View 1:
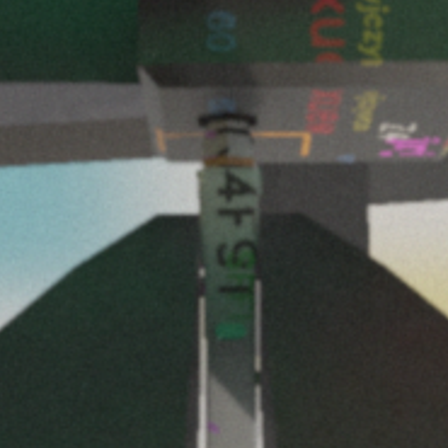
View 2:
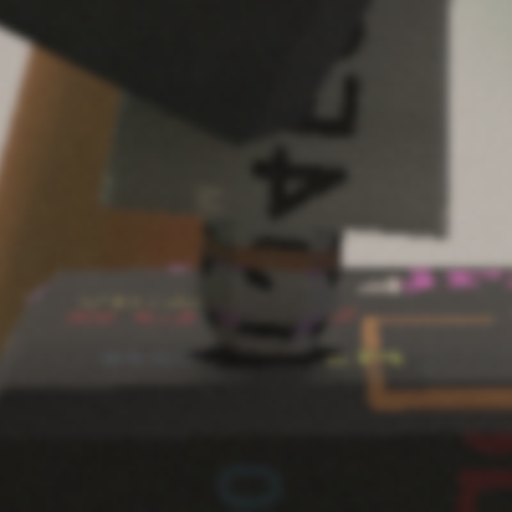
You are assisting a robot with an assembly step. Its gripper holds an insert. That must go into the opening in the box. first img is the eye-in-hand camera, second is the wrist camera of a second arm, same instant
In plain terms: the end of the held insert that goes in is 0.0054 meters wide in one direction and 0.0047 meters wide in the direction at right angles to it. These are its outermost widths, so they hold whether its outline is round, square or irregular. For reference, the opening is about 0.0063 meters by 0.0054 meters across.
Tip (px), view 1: [227, 125]
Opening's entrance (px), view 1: [227, 121]
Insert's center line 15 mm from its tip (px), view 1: [229, 289]
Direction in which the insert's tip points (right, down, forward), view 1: [-0.01, -0.99, 0.12]
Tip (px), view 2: [263, 344]
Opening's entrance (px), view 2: [264, 354]
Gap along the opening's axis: 0.4 mm
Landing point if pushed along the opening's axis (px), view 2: [263, 354]
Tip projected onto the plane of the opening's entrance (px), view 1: [227, 121]
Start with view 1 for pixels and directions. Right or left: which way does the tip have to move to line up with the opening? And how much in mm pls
0.0 mm
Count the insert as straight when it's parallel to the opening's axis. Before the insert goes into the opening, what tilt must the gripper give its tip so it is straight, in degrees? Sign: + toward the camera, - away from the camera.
-6°
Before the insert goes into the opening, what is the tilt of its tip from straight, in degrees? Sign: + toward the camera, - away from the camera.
+6°
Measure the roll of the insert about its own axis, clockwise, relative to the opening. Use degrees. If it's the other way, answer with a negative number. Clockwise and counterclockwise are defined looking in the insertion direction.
0
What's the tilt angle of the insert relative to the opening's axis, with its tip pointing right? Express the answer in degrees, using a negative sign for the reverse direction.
0
